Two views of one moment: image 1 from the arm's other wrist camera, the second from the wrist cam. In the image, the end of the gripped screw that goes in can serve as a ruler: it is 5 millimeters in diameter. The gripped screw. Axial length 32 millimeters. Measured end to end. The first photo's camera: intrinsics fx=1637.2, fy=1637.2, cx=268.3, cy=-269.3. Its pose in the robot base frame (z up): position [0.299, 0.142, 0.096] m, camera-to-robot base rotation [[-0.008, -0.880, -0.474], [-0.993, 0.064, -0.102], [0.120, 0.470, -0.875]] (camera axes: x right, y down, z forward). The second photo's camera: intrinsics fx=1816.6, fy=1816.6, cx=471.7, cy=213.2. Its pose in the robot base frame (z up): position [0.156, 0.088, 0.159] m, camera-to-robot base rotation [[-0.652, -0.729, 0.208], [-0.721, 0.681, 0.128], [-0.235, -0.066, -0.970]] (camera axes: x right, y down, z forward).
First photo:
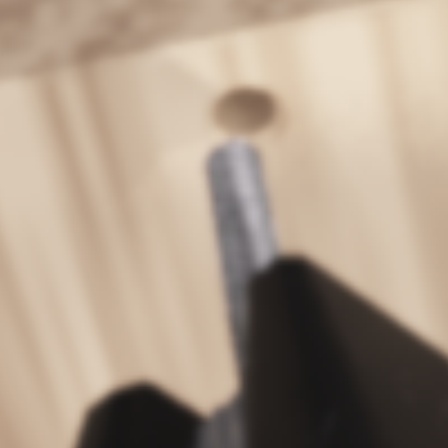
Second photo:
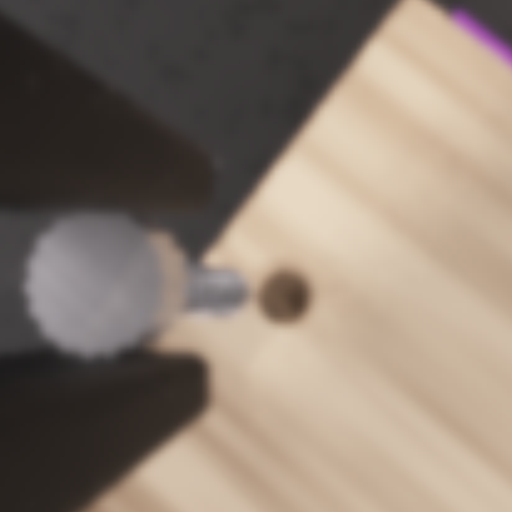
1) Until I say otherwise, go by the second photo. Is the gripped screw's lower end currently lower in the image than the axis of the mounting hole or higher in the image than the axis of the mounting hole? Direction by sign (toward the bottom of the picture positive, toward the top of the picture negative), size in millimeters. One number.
-0.2
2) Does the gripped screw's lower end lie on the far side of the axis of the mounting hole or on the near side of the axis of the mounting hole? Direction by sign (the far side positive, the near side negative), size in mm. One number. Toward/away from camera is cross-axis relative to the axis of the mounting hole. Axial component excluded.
2.9
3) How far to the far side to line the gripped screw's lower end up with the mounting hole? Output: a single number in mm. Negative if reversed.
-2.9
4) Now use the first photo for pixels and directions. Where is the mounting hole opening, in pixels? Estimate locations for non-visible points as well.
(245,119)
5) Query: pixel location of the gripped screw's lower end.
(232,159)
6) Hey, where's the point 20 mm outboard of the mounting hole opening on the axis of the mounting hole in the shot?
(273,294)
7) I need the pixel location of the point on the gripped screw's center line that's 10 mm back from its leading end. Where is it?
(248,250)
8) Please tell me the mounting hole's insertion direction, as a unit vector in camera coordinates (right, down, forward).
[-0.12, -0.47, 0.87]
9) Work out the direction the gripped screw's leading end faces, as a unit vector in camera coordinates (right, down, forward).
[-0.15, -0.49, 0.86]
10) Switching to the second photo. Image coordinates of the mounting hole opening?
(280,297)
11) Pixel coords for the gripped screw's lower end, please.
(227,292)
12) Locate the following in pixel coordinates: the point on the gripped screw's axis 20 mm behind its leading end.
(150,286)
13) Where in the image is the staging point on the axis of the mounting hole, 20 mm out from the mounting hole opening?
(205,293)
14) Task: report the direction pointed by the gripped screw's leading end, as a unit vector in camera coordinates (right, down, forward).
[0.20, 0.07, 0.98]
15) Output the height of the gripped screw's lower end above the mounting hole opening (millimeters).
7.2 mm
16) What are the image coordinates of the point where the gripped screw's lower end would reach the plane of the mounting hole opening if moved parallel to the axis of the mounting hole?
(253,293)
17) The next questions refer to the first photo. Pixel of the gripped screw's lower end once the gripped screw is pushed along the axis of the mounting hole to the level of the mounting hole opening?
(223,101)
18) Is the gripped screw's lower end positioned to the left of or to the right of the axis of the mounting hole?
Left
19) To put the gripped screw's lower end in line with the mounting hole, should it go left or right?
Right
